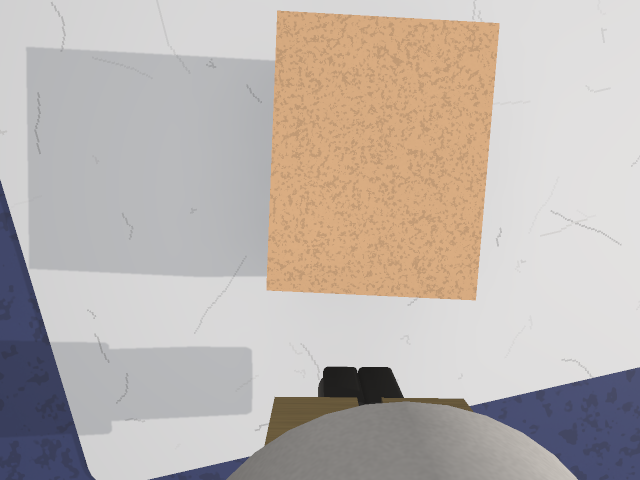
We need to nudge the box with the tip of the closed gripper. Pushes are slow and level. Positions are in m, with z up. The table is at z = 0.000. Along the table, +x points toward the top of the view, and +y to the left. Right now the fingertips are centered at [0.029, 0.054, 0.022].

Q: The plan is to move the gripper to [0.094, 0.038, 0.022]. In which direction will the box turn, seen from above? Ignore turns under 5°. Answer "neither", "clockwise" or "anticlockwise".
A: anticlockwise

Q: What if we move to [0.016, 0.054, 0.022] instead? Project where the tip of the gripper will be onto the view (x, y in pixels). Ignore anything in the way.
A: [356, 443]

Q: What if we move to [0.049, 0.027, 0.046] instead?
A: [468, 375]
